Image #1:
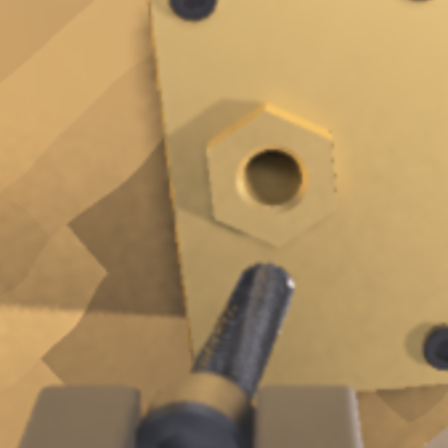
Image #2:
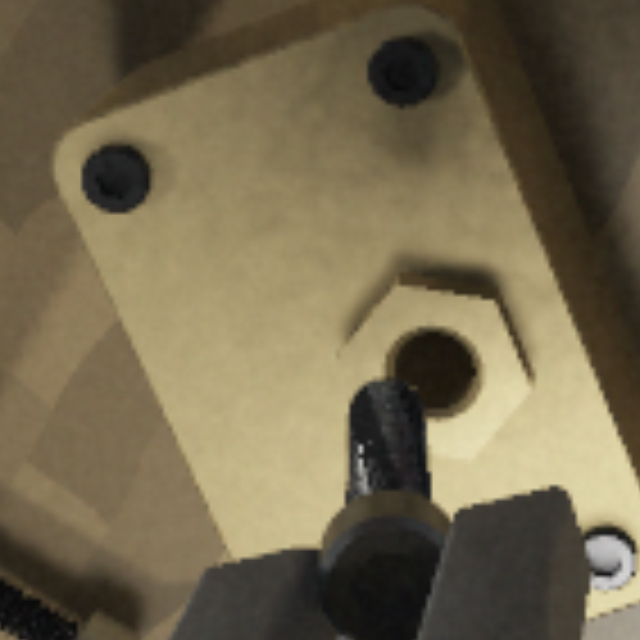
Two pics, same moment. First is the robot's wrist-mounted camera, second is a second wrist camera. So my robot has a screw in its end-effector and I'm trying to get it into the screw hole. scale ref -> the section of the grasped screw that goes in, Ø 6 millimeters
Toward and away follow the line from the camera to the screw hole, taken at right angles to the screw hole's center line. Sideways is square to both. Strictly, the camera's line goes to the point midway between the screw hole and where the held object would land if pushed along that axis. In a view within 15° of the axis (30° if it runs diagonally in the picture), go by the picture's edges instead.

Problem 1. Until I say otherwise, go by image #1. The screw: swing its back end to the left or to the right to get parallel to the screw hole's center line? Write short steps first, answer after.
Tip at (266, 287)
30 mm back along its center line: (204, 424)
If it were straight, that would be at (257, 432)
The difference has a component of 53.7 px to the left
At about 12.4 px/mm, that's 53.7 / 12.4 = 4.3 mm
Its back end leans asin(4.3 / 30) = 8° that way, so its tip points to the right
Answer: Right
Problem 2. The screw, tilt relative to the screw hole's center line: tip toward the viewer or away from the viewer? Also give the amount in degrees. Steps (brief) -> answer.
If it were straight, the screw would be seen about 23° from end-on
It's seen about 23° from end-on
Its back end leans 23 - 23 = 0°
Answer: 0°
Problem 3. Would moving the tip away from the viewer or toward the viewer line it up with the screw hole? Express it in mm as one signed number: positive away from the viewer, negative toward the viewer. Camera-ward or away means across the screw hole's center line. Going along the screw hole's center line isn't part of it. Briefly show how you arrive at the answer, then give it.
Image #1: tip at (266, 287), screw hole at (272, 179)
Image #2: tip at (386, 412), screw hole at (433, 373)
Let g be the gap along the axis, d the offset away from image #1's camera, and s the offset to the right in image #1
s ≈ 0.0 mm
In image #1 it looks 11.0 mm out along the axis: 0.31 g + 0.95 d = 11.0
In image #2 it looks 4.1 mm out along the axis: 0.34 g - 0.79 d + 0.51 s = 4.1
Solving: g = 22.2 mm, d = 4.3 mm
Answer: -4.3
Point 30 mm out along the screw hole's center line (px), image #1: (267, 276)
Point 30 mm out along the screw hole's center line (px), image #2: (386, 500)
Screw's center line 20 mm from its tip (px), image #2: (389, 501)
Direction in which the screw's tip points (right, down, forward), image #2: [-0.13, -0.30, 0.95]
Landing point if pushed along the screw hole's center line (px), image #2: (422, 326)
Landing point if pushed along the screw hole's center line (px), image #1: (270, 214)
